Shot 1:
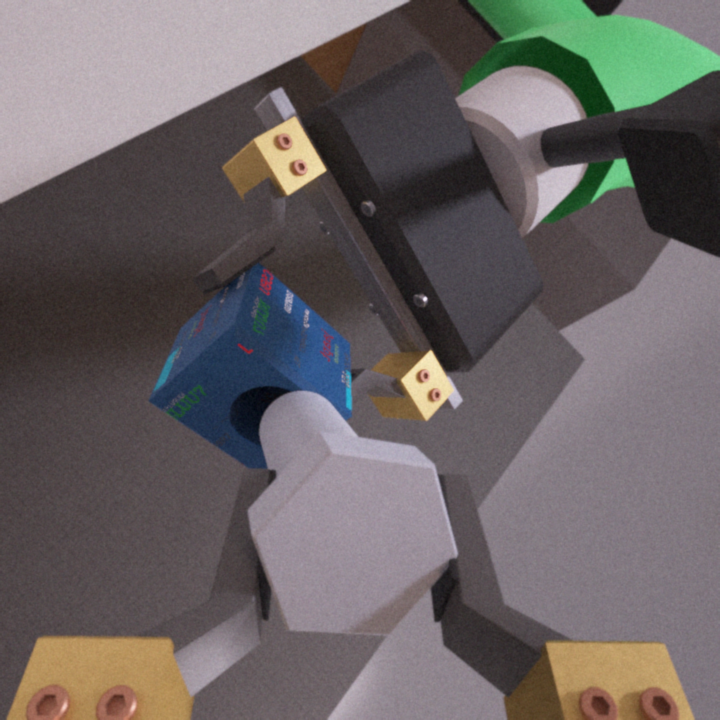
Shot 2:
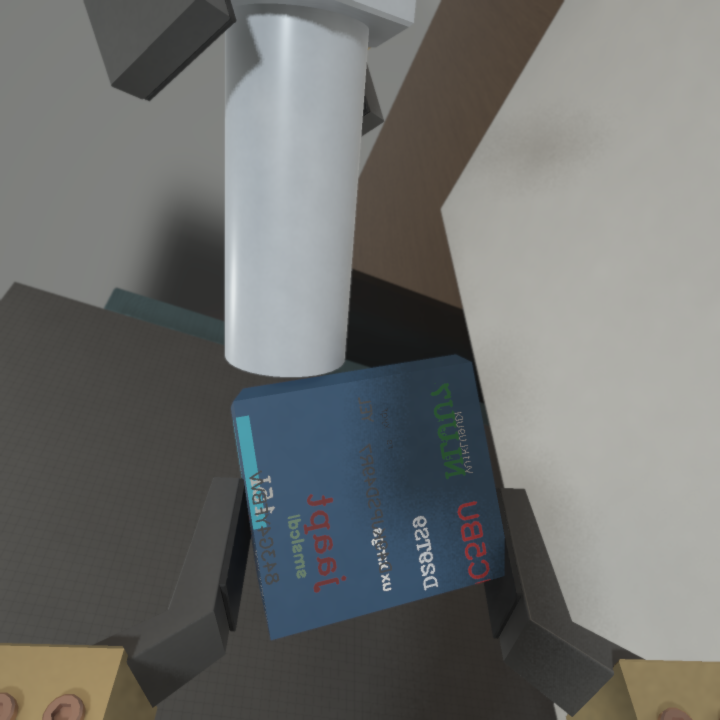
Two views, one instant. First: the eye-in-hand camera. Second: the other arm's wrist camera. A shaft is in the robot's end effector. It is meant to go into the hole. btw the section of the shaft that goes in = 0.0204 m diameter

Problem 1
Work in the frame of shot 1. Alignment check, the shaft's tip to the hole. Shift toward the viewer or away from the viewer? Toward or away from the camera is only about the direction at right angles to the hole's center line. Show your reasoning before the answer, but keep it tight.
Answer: Shot 1: tip at (300, 430), hole at (270, 418)
Shot 2: tip at (285, 355), hole at (314, 380)
Let g be the gap along the axis, d the offset away from shot 1's camera, and s the offset to the right in shot 1
s ≈ 7.8 mm
In shot 1 it looks 1.9 mm out along the axis: 0.66 g + 0.75 d - 0.03 s = 1.9
In shot 2 it looks 5.1 mm out along the axis: 1.0 g - 0.03 d + 0.04 s = 5.1
Solving: g = 4.7 mm, d = -1.3 mm
So: away

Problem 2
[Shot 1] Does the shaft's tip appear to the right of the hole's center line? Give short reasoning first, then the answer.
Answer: Tip at (300, 430), hole at (270, 418)
Gap along the axis ≈ 4.8 mm
Pushed straight in, it lands at (301, 417)
Its miss has a component of 30.2 px to the right
Scale that way ≈ 3.88 px/mm
Offset = 30.2 / 3.88 = 7.8 mm
So: yes

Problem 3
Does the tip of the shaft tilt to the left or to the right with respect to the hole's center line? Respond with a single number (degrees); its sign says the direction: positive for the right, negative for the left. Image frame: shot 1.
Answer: -9

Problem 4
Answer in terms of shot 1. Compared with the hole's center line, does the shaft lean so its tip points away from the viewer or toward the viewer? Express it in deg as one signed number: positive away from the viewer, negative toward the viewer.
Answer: 26
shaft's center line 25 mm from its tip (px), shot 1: (318, 465)
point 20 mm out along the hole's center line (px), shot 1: (261, 475)
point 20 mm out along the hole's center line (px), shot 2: (297, 275)
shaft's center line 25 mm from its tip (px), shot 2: (291, 206)
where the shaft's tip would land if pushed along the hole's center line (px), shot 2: (290, 383)
